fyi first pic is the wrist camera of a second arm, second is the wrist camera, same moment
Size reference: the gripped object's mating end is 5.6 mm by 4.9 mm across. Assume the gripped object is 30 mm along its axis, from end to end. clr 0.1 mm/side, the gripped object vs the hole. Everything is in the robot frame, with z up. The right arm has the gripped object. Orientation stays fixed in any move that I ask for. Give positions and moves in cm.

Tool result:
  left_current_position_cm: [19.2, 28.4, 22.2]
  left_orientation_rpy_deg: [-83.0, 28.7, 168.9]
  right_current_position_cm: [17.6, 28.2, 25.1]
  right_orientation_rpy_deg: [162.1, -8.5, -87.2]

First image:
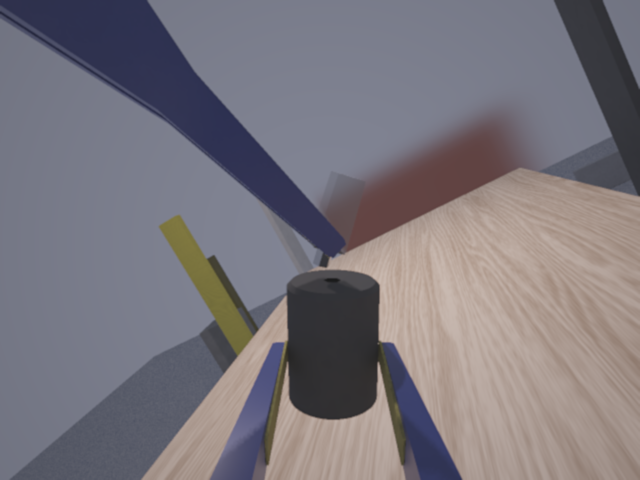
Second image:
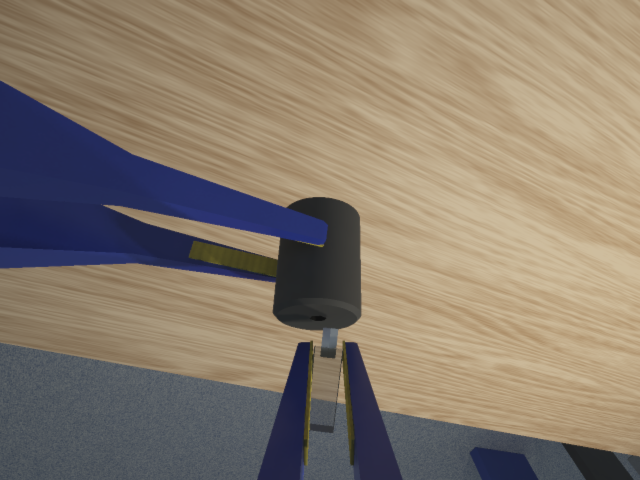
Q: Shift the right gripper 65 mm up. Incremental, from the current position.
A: [0.0, 0.0, 6.5]
